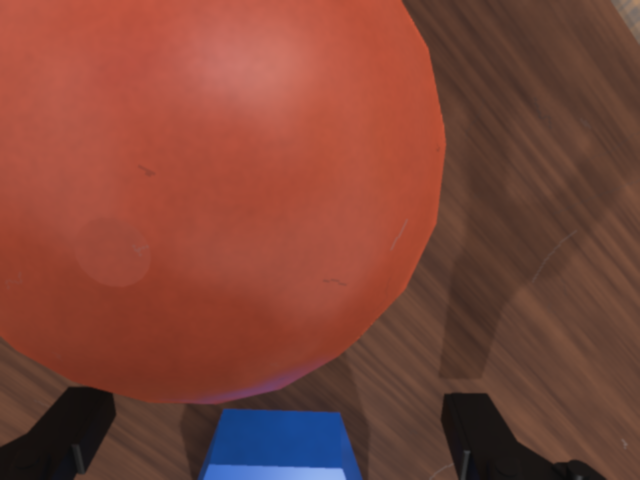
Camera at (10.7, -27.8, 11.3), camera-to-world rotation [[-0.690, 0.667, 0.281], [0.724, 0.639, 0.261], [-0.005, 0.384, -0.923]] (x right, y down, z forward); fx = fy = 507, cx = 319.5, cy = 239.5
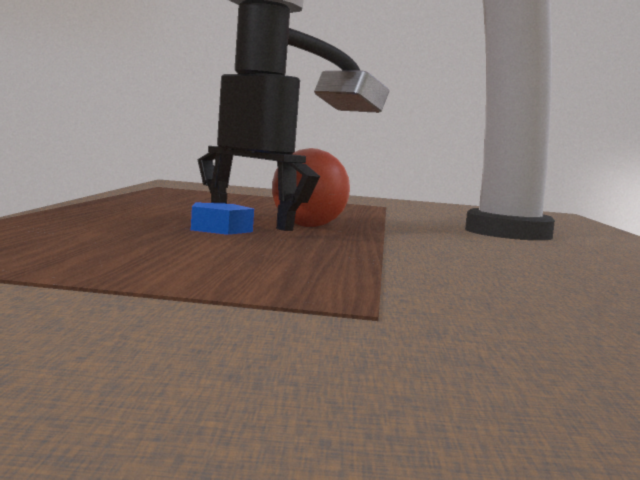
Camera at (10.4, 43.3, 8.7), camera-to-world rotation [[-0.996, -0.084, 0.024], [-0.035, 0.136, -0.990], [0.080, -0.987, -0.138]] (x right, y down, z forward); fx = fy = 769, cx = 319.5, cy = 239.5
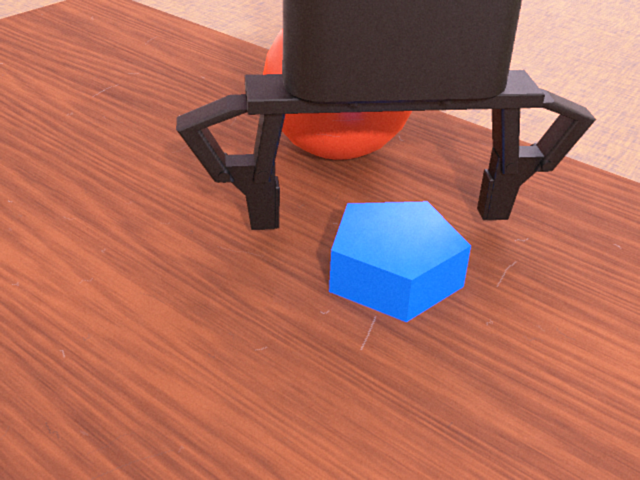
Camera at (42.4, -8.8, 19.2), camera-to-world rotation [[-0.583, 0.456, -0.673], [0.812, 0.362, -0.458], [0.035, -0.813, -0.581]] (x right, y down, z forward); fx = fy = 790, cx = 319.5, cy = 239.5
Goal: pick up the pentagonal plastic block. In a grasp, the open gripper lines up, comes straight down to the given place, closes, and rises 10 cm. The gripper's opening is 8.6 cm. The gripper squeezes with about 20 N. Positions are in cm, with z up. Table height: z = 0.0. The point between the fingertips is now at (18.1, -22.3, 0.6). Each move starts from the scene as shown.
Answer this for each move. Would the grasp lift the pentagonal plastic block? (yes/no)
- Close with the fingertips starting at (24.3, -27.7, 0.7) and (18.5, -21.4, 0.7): no
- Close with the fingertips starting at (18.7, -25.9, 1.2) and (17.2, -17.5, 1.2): no
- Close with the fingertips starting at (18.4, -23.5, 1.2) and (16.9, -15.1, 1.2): no
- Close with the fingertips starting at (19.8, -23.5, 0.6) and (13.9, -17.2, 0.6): no
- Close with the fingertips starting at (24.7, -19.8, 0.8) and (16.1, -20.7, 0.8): yes
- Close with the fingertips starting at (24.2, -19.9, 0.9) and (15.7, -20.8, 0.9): yes
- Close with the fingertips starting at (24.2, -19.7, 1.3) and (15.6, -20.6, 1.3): yes
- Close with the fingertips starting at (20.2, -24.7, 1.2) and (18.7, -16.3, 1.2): yes
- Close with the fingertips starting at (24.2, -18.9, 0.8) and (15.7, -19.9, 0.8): yes
